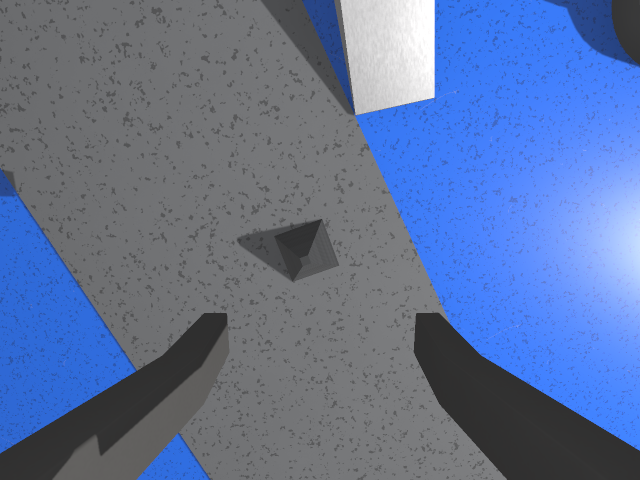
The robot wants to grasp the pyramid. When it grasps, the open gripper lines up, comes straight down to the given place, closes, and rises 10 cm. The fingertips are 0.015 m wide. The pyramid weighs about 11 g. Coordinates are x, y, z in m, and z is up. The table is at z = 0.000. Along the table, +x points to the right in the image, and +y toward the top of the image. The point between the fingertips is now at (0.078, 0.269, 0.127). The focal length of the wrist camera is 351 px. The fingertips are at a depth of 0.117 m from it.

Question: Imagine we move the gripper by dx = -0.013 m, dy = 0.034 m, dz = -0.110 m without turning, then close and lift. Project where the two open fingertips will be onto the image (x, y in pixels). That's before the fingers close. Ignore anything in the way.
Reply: (249, 199) and (349, 199)

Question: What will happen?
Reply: The fingers miss it, and close on air.

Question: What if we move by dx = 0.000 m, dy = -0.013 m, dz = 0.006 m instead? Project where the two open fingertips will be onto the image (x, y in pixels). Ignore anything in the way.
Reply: (225, 379) and (417, 379)

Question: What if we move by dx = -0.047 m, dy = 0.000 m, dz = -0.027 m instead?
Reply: (131, 302) and (282, 301)
